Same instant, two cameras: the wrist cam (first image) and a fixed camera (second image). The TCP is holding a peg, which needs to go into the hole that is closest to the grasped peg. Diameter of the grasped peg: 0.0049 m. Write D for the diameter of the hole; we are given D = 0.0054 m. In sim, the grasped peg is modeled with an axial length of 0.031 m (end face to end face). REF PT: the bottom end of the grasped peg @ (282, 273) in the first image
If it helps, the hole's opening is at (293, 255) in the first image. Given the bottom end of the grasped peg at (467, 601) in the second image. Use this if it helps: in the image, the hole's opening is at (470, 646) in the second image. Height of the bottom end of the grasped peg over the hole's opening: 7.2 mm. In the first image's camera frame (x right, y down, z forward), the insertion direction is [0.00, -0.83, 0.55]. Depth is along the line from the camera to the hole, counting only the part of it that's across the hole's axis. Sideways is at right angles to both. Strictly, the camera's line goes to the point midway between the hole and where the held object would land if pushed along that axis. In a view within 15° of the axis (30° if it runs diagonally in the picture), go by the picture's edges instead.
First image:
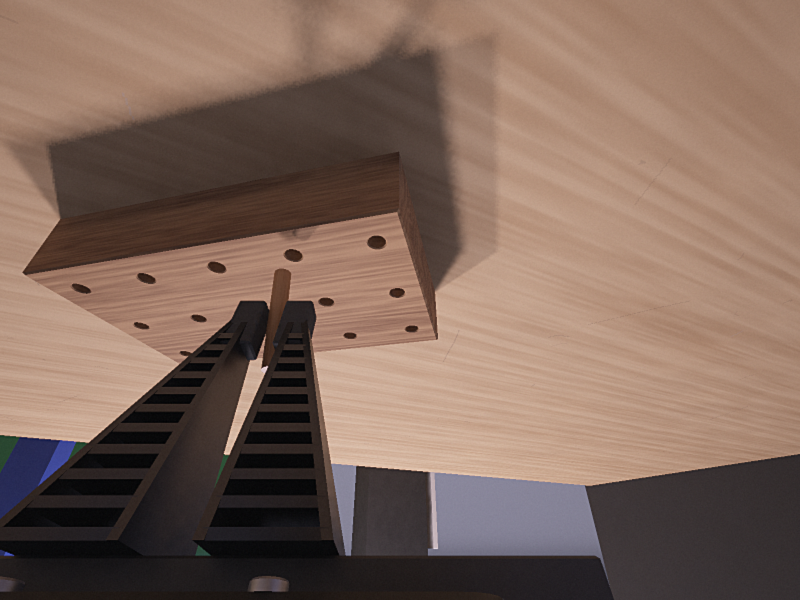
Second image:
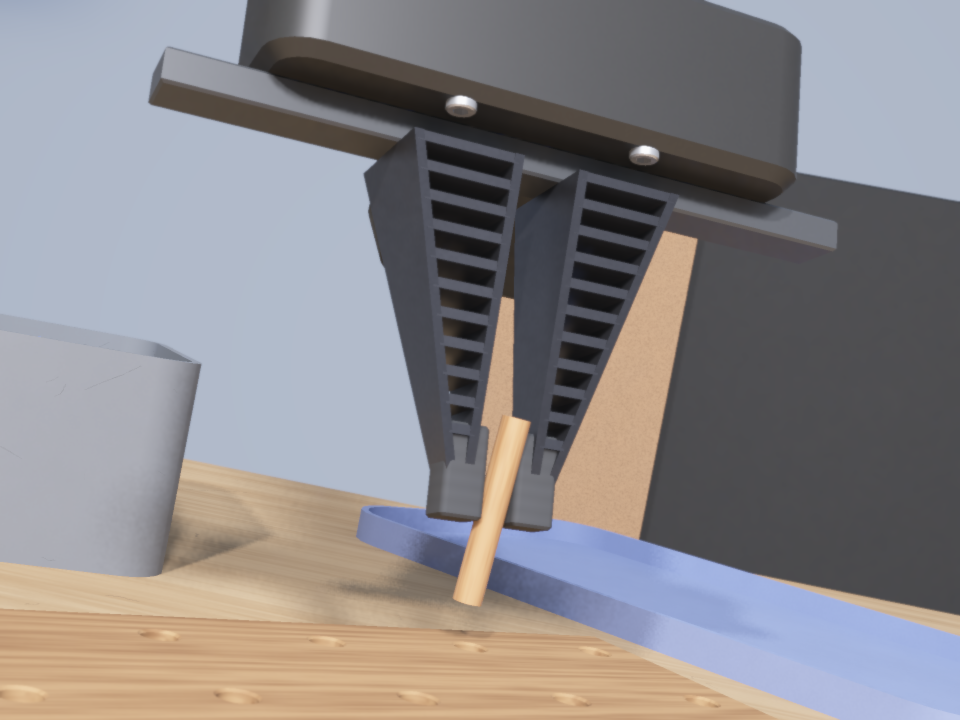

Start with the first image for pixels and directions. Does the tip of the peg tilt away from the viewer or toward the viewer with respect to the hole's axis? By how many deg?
2 degrees away
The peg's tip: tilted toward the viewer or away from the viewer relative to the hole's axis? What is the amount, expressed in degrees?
2 degrees away
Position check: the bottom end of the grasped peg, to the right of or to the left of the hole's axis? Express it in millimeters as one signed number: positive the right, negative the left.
-1.9
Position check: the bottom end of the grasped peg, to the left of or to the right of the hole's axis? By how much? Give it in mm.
1.9 mm left
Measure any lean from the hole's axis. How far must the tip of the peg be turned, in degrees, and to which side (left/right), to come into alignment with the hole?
4 degrees, right
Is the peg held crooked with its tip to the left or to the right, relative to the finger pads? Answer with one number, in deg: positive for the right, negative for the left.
-5
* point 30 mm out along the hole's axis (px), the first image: (275, 342)
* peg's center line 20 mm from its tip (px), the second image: (499, 482)
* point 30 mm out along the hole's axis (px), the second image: (505, 466)
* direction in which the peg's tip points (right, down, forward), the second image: [-0.26, 0.97, -0.02]
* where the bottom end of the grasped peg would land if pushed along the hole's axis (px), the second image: (458, 645)
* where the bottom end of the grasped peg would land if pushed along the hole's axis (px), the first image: (286, 255)
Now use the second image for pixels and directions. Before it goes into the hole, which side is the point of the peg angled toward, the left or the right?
It's angled toward the left.
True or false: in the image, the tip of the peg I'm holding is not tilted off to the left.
False
